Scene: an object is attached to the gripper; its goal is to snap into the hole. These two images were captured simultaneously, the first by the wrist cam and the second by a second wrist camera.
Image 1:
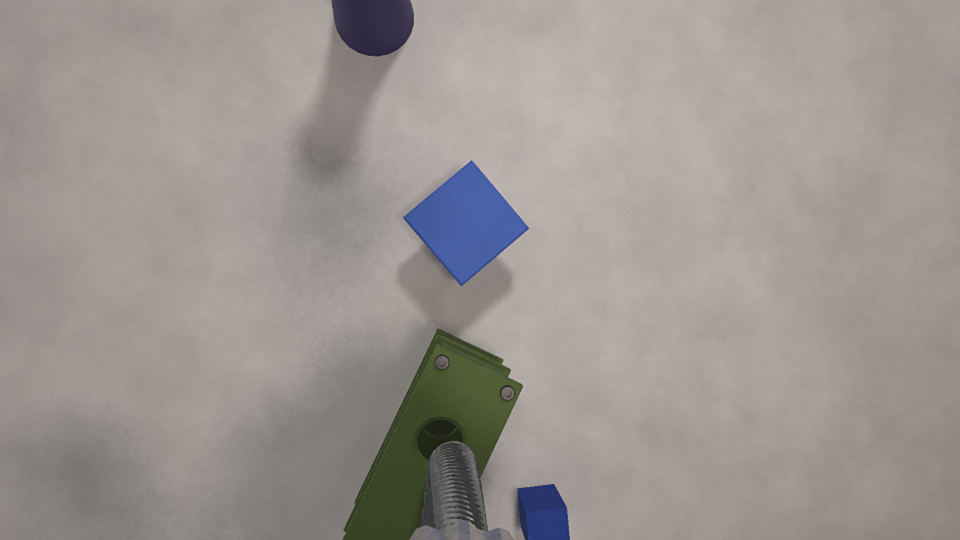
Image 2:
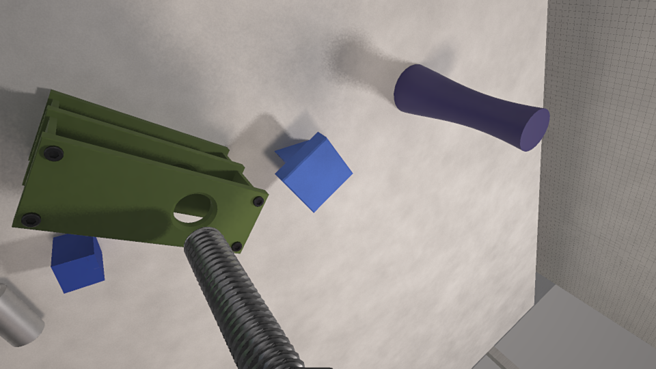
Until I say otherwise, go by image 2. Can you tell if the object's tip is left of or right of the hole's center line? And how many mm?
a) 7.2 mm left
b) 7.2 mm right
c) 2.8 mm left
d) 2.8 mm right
c
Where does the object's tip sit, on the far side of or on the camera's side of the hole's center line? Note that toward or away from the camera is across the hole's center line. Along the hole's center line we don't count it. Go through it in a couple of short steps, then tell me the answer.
Image 2: tip at [203, 242], hole at [194, 212]
Image 1: tip at [453, 464], hole at [440, 444]
Let g be the gap along the axis, d the offset away from image 2's camera, and s the offset to the right in image 2
s ≈ -2.8 mm
In image 2 it looks 15.7 mm out along the axis: 0.55 g + 0.84 d + 0.01 s = 15.7
In image 1 it looks 5.3 mm across the axis (right is positive): 0.96 d - 0.29 s = 5.3
Solving: g = 21.5 mm, d = 4.7 mm
Final answer: Far side
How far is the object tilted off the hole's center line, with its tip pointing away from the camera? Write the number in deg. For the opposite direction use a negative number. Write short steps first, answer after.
If it were straight, the object would be seen about 38° from end-on
It's seen about 38° from end-on
Its back end leans 38 - 38 = 0°
Final answer: 0
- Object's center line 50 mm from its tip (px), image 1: [454, 519]
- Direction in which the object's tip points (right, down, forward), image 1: [-0.06, 0.04, 1.00]
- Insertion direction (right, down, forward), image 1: [-0.07, 0.02, 1.00]
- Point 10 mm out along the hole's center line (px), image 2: [199, 221]
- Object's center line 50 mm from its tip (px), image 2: [239, 309]
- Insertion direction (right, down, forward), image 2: [-0.52, -0.43, 0.73]
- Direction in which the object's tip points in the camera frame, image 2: [-0.55, -0.42, 0.73]
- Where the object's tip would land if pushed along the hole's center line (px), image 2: [192, 221]
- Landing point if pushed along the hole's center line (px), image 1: [452, 447]
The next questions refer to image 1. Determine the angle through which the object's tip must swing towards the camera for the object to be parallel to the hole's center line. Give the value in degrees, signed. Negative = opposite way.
+1
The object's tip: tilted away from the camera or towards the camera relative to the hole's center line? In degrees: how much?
Away, 1 deg
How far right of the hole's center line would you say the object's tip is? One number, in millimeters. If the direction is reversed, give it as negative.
+5.2
